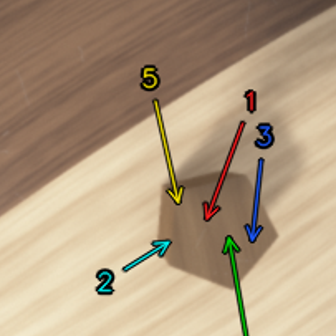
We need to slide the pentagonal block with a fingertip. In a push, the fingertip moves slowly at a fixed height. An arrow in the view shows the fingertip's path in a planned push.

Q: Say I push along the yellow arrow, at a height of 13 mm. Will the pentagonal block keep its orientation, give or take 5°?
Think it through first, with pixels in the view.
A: The push goes from (155, 101) to (178, 202).
In the view, it goes mostly down.
The center of mass is at (210, 225).
The push's line passes left of the center of mass.
Pushing down, left of the center of mass, turns it counterclockwise.
Answer: No.
